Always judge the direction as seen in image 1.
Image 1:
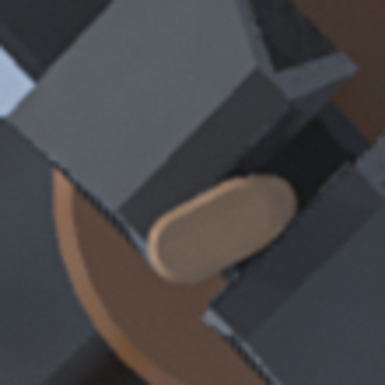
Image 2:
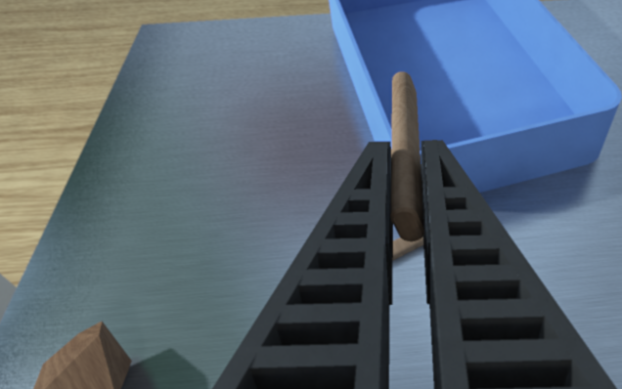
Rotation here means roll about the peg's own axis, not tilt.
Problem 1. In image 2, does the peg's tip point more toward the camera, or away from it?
away
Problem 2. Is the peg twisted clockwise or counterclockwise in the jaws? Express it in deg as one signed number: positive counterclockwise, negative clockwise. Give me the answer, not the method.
-17.1
